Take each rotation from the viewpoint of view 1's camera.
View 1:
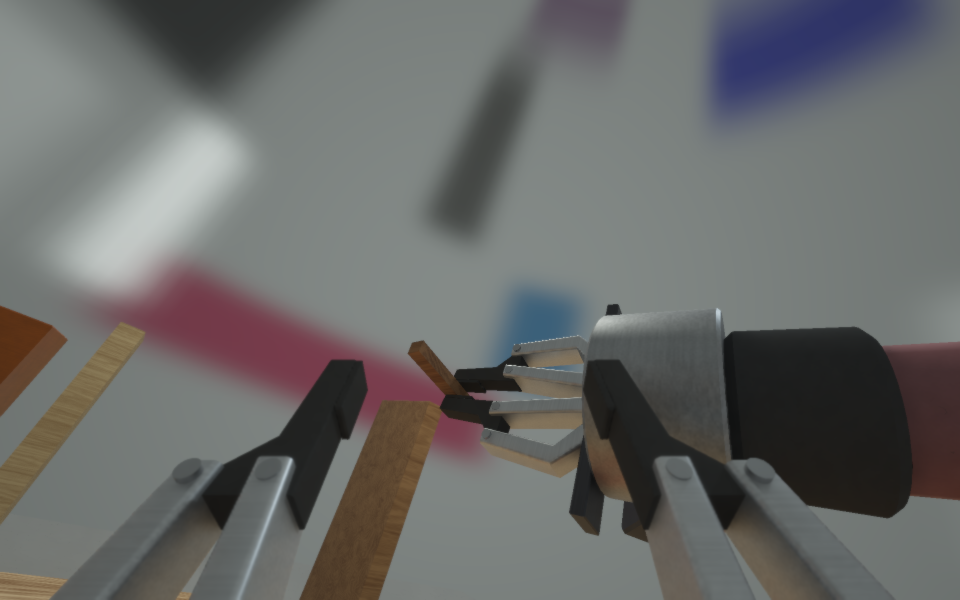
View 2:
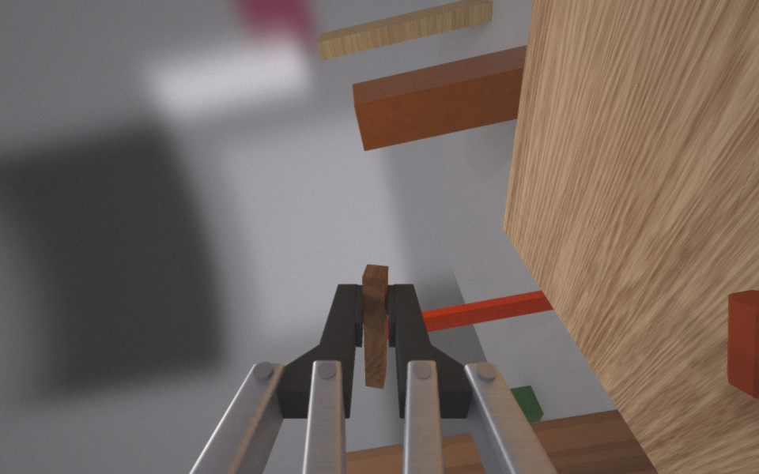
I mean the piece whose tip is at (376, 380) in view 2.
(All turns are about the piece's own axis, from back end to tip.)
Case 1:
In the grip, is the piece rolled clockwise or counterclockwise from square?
Counterclockwise

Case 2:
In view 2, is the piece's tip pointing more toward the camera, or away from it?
Away
